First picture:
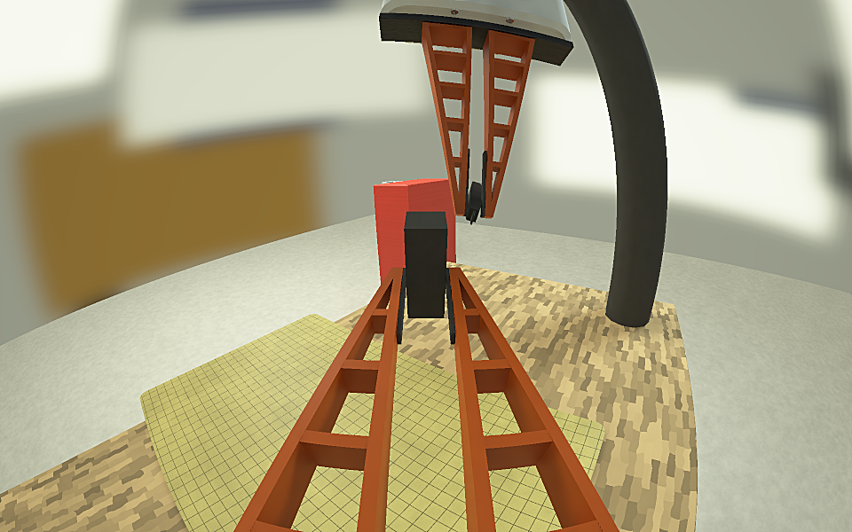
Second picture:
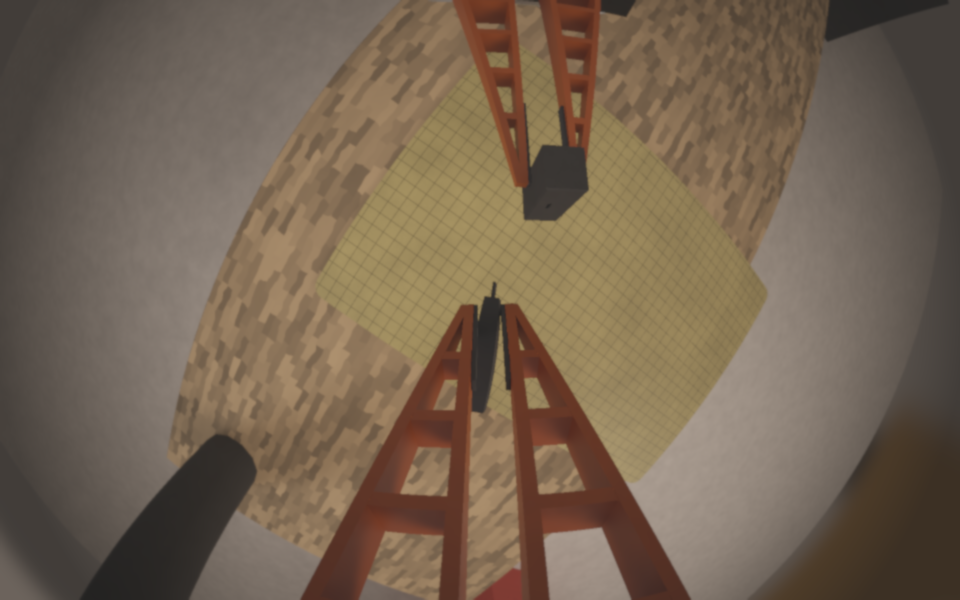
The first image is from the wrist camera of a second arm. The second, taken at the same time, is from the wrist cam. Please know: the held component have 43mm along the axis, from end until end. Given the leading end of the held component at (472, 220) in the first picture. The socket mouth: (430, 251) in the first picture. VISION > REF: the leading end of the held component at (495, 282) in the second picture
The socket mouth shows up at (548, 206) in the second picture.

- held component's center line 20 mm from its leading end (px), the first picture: (473, 203)
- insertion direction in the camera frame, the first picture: [0.00, 0.53, -0.85]
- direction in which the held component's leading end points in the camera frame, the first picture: [-0.16, 0.58, -0.80]
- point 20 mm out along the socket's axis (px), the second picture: (551, 260)
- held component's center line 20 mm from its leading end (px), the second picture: (486, 341)
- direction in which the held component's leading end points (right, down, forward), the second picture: [0.14, -0.98, 0.12]
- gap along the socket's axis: 27.8 mm
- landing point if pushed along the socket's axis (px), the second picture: (492, 203)
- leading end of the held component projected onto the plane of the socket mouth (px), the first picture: (481, 247)
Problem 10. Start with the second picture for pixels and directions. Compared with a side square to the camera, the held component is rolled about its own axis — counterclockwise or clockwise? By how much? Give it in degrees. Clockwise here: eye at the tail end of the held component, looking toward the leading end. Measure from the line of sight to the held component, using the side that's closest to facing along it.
Hard to tell from this view: probably between 2° clockwise and 26° counterclockwise. I'd look again from closer, or from another side.
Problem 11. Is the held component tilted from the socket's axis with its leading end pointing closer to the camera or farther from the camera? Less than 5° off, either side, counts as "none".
farther
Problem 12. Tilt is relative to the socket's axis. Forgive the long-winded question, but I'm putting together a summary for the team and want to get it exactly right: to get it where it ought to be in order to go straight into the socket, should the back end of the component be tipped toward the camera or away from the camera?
Away
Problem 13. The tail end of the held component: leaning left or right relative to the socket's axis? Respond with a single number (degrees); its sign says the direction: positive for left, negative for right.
9
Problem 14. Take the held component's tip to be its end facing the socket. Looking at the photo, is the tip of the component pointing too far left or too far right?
It's pointing too far right.
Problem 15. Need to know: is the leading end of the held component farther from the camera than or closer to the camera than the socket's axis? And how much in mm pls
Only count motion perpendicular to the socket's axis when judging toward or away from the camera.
5.7 mm closer
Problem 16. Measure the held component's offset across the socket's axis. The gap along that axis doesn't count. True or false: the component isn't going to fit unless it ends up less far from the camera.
False
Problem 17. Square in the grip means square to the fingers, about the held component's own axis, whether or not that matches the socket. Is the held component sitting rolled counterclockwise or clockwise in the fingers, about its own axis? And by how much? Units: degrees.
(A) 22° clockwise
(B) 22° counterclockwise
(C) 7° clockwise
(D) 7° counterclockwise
D
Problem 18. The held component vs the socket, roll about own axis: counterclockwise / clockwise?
counterclockwise
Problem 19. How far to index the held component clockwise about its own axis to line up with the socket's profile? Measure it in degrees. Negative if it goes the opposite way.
12
